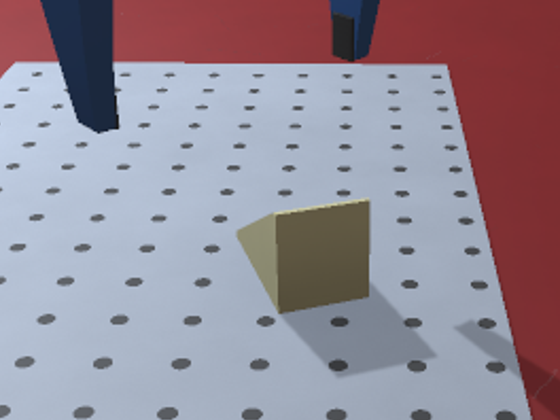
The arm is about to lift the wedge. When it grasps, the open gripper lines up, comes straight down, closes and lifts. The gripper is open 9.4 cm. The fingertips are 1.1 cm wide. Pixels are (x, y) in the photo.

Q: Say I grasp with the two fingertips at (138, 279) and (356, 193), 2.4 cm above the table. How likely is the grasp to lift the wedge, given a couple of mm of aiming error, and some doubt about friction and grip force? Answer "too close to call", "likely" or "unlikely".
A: too close to call
